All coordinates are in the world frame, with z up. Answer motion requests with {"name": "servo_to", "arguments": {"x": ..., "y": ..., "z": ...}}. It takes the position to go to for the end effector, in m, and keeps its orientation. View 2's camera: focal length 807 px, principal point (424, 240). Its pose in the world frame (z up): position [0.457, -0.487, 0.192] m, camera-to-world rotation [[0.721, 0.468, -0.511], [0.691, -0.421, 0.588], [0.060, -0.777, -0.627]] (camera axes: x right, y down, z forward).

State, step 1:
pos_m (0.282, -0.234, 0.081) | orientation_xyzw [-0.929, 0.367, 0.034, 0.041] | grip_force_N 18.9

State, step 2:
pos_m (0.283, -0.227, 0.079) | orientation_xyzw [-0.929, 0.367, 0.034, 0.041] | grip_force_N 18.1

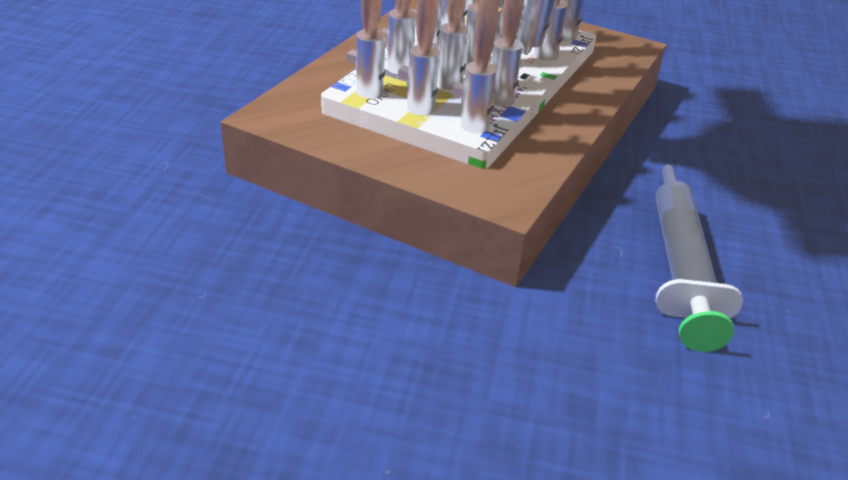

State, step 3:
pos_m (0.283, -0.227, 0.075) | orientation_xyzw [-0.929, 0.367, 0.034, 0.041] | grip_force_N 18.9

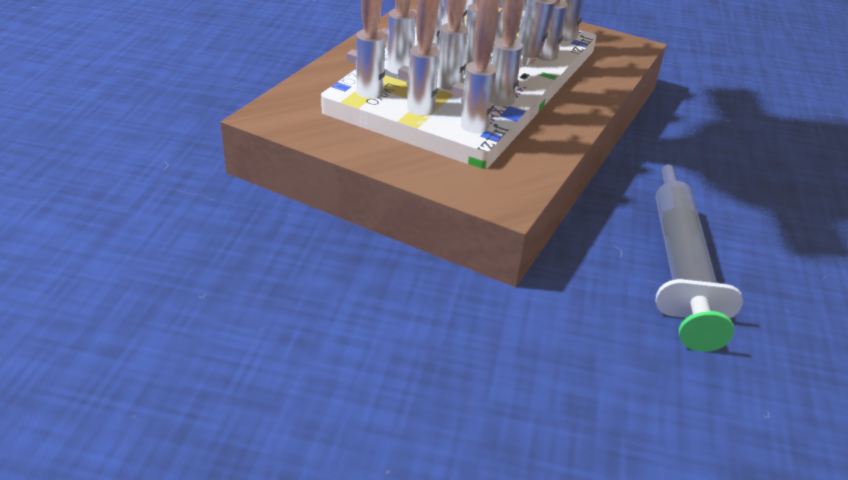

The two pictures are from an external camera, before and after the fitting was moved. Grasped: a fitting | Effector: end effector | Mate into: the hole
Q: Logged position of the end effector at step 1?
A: (0.282, -0.234, 0.081)
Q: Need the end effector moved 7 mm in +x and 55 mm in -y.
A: {"name": "servo_to", "arguments": {"x": 0.290, "y": -0.282, "z": 0.075}}
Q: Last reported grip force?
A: 18.9 N
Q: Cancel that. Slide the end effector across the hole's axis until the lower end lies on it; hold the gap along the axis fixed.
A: {"name": "servo_to", "arguments": {"x": 0.282, "y": -0.225, "z": 0.075}}
